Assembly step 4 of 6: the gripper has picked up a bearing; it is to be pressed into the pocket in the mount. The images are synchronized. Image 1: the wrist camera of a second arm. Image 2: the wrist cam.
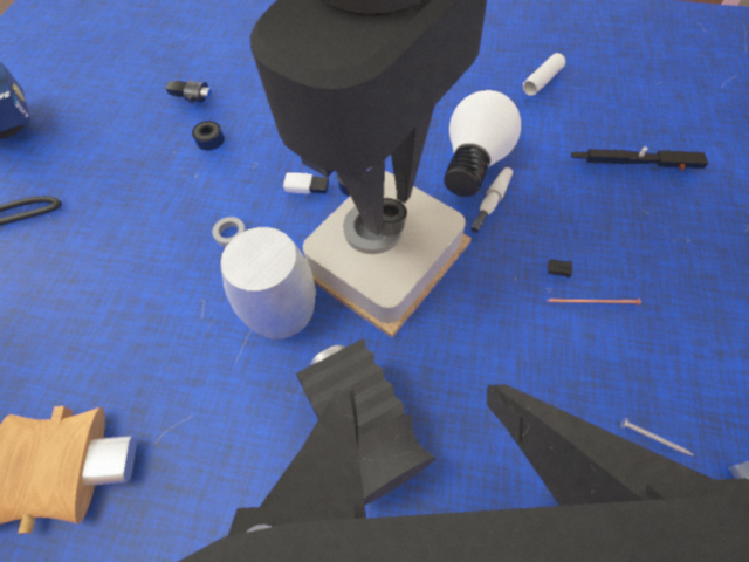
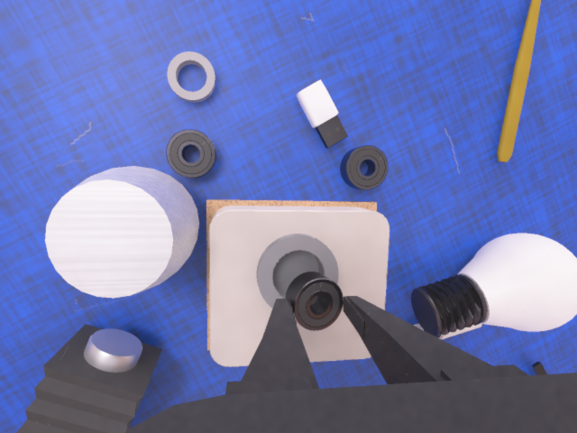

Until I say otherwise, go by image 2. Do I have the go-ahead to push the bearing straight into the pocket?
No. Swing the bearing's back end 11° left, pivoting on its leading end. Shift the bearing 4 mm left and 8 mm toward the top of the picture. Then slide it straight in.

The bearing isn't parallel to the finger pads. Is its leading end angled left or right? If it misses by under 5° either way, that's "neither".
Left

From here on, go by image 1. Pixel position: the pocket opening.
(372, 224)

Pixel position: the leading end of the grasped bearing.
(386, 222)

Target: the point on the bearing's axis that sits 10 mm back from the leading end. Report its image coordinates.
(388, 210)

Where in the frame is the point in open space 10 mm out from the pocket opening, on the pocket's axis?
(372, 214)

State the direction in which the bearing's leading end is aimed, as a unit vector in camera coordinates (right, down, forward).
[-0.11, 0.61, 0.78]

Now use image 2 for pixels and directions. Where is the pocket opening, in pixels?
(298, 276)

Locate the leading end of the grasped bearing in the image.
(309, 296)

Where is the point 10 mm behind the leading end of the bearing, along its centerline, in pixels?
(319, 304)

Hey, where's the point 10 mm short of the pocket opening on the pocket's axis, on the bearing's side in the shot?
(303, 283)

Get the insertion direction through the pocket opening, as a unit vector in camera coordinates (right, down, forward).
[-0.15, -0.13, 0.98]

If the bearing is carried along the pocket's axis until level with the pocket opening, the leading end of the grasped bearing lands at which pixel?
(307, 293)

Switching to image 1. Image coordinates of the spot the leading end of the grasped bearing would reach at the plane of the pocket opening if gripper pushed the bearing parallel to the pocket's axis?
(386, 226)

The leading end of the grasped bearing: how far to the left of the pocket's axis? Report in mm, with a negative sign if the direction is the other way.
-9

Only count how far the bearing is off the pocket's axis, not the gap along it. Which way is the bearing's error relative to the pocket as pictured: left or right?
Right
